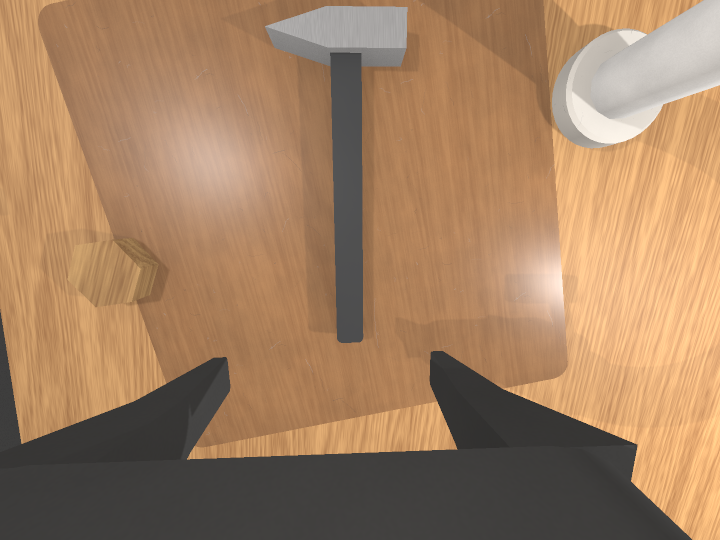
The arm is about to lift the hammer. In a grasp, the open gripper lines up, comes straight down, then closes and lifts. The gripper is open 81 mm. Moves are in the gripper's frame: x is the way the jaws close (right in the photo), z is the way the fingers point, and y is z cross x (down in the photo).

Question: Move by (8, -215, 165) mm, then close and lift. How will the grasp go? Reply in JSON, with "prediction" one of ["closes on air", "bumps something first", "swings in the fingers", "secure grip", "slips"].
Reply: {"prediction": "bumps something first"}

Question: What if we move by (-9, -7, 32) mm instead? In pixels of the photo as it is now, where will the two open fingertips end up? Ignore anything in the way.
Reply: (237, 327) and (396, 322)

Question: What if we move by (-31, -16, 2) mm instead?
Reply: (149, 336) and (354, 330)

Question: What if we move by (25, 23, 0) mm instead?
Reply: (295, 422) and (487, 415)

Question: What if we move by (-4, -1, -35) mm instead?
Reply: (162, 438) and (449, 427)

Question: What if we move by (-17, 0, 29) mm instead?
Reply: (218, 343) and (380, 338)

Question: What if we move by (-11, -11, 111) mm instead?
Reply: (273, 283) and (377, 280)

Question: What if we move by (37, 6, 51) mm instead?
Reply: (331, 333) and (468, 329)

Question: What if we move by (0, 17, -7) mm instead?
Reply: (225, 423) and (433, 416)
